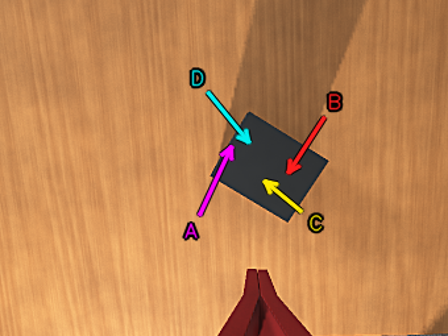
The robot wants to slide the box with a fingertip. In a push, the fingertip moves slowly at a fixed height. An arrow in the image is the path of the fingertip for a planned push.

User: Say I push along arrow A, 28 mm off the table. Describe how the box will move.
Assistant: It slides, and turns clockwise by about 40° (seen from above).
